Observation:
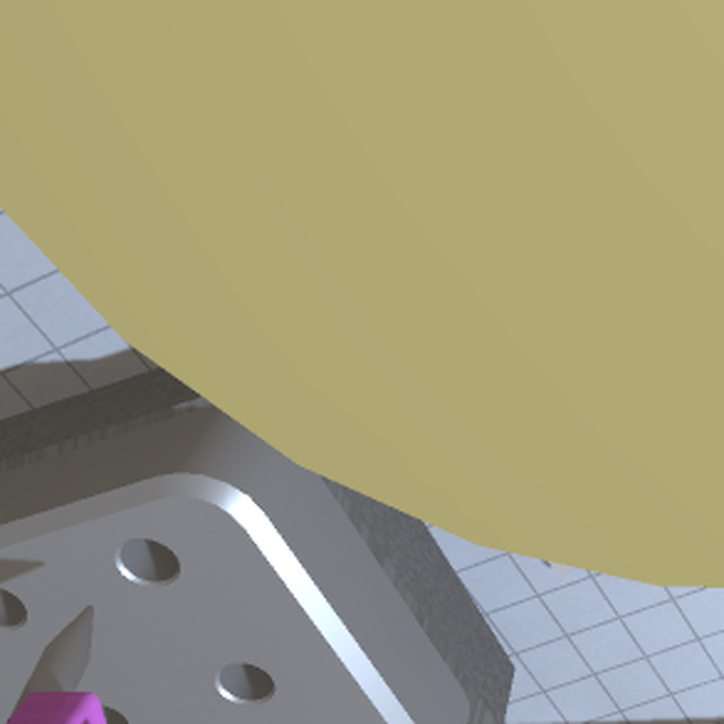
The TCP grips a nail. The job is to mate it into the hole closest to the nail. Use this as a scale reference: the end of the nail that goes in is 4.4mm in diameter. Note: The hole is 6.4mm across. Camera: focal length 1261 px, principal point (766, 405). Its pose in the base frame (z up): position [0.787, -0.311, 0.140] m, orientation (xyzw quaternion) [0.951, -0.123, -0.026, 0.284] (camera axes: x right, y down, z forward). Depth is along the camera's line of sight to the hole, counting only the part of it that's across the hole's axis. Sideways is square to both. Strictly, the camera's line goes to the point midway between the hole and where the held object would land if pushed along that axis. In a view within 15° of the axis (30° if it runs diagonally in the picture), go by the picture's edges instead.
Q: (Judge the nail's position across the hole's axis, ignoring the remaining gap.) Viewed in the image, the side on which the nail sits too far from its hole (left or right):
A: Left
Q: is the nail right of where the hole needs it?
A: no
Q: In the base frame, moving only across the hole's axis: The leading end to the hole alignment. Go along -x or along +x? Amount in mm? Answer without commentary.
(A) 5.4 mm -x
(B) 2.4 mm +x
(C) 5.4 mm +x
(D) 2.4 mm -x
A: B
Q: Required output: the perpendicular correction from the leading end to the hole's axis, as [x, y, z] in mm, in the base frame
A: [2.4, -1.5, 0.0]
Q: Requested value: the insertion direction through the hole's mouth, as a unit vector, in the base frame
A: [0.00, 0.00, -1.00]
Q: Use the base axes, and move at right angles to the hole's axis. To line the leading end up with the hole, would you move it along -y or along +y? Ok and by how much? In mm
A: -y, 1.5 mm
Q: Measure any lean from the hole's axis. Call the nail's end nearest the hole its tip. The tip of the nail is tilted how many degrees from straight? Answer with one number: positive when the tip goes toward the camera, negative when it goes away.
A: +3.3°
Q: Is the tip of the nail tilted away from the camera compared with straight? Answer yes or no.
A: no
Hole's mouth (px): (147, 563)
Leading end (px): (90, 607)
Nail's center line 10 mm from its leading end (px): (54, 680)
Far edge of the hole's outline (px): (137, 580)
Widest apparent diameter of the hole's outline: 60 px
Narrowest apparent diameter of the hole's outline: 40 px
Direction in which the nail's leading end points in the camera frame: [-0.05, -0.62, 0.78]
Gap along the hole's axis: 8.2 mm
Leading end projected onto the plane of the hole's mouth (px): (121, 557)
